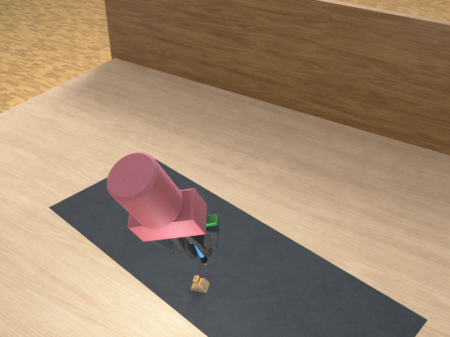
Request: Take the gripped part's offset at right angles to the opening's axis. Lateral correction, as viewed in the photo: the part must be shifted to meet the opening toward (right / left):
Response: Left
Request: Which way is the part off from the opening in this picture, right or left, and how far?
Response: Right, 19.3 mm
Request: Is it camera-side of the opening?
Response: No.
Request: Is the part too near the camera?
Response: No
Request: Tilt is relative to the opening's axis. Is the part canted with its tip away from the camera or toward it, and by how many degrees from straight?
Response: Tip away from the camera, 10°
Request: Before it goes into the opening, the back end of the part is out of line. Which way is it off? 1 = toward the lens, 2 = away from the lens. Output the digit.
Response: 1
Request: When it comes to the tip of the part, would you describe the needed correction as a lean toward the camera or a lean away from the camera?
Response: Toward
